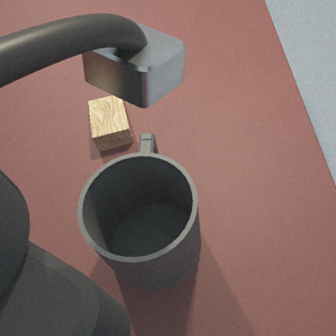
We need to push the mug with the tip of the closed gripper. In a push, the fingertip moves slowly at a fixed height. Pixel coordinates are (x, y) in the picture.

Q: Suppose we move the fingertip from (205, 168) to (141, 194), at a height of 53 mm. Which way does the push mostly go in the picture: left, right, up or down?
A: left

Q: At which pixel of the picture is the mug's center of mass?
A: (149, 222)

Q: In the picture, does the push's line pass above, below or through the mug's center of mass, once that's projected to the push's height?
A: Above it

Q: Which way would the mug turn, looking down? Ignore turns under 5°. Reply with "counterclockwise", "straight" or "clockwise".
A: counterclockwise
